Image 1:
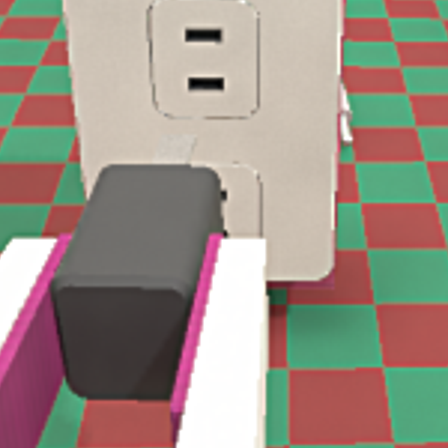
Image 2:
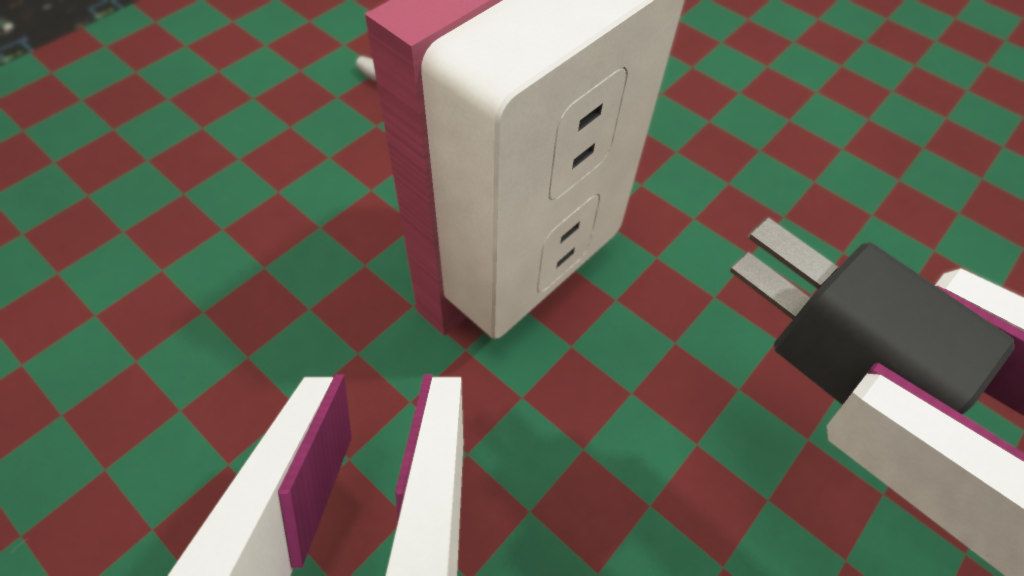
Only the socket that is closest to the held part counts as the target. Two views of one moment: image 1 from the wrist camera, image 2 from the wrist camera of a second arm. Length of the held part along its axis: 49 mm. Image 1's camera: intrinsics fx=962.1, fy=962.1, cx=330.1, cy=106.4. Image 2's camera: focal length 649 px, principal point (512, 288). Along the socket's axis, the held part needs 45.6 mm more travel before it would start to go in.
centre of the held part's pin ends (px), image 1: (181, 165)
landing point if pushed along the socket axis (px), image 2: (586, 136)
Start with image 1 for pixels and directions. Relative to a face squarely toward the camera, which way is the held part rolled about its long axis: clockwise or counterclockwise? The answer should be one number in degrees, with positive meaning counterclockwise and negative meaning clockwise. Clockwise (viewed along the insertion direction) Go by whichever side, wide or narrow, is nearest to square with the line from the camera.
18
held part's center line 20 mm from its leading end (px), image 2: (826, 303)
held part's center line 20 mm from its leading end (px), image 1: (162, 228)
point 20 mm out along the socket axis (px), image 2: (652, 181)
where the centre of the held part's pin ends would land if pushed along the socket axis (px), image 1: (204, 59)
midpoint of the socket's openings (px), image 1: (204, 60)
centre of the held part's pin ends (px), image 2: (747, 244)
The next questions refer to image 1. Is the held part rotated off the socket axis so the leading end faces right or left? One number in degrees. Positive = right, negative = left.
3
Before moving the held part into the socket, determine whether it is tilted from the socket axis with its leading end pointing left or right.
right
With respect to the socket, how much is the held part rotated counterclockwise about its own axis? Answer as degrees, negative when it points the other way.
2
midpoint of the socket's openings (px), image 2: (586, 137)
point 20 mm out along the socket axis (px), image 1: (196, 101)
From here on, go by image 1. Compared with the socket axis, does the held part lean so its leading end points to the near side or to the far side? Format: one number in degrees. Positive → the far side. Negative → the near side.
-1
